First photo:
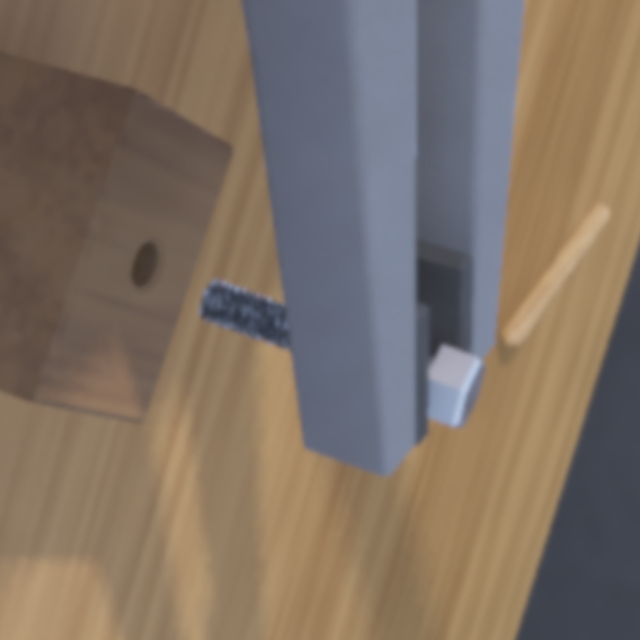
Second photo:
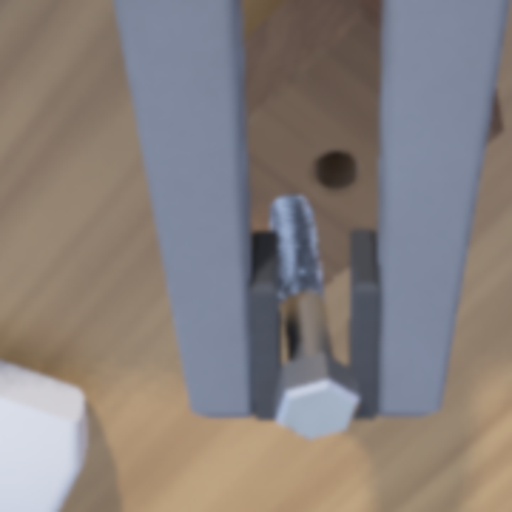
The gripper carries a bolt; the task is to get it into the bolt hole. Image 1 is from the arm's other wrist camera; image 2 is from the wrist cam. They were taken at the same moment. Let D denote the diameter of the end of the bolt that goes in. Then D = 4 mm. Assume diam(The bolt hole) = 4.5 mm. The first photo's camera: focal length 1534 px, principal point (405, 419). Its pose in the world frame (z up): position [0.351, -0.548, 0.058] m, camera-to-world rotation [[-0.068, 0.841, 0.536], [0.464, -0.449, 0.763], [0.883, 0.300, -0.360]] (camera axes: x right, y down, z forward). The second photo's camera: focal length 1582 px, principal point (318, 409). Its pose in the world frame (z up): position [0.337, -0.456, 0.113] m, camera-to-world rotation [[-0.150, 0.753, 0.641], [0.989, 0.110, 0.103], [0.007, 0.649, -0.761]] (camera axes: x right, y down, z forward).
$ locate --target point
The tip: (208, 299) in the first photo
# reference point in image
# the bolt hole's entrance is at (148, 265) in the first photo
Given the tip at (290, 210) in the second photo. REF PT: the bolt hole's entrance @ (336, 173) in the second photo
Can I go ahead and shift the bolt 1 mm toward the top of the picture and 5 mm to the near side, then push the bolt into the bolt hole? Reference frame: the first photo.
No. That move goes the wrong way. Tilt the bolt's tail end 9° to the near side, pivoting on its tip. Shift the bolt 1 mm toward the top of the picture and 5 mm to the far side. Then slide it straight in.
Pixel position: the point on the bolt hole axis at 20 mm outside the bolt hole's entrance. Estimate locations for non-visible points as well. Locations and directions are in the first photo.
(331, 324)
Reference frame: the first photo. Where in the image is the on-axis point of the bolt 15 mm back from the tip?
(361, 354)
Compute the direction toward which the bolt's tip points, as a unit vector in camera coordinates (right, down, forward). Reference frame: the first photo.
[-0.92, -0.34, 0.21]
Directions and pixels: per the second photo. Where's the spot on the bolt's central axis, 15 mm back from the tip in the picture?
(306, 323)
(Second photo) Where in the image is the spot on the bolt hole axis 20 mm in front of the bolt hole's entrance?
(340, 294)
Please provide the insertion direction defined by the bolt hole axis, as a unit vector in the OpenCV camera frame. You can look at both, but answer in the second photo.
[-0.01, -0.65, 0.76]
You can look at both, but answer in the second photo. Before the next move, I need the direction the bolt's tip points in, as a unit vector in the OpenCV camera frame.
[-0.10, -0.74, 0.67]
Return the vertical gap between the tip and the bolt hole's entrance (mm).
10 mm
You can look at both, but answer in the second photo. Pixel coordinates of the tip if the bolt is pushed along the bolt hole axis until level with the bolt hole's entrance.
(291, 153)
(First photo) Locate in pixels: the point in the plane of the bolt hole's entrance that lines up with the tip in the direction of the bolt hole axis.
(117, 269)
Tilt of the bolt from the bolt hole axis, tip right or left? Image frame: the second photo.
left
